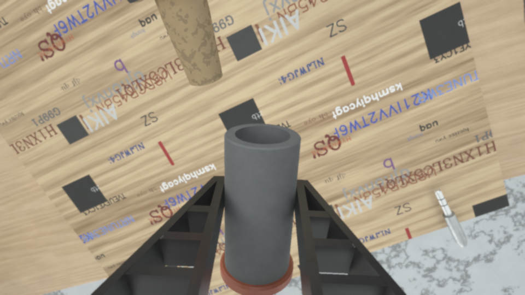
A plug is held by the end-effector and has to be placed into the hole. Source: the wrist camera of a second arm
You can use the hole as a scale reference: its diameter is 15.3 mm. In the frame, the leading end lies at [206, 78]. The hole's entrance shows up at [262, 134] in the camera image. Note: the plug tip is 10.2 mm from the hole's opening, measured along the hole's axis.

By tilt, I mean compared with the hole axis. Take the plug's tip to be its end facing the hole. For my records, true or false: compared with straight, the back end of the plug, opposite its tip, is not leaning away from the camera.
True

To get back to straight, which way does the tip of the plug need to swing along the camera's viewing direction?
Toward the camera

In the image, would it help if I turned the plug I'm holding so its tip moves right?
No

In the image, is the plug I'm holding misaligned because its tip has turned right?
Yes

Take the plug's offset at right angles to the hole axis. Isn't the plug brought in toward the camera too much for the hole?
No

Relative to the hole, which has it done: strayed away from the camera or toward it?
away

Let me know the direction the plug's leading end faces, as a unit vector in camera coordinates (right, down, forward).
[0.18, 0.80, 0.57]

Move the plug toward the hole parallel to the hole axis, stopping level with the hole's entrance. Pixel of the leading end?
[207, 107]
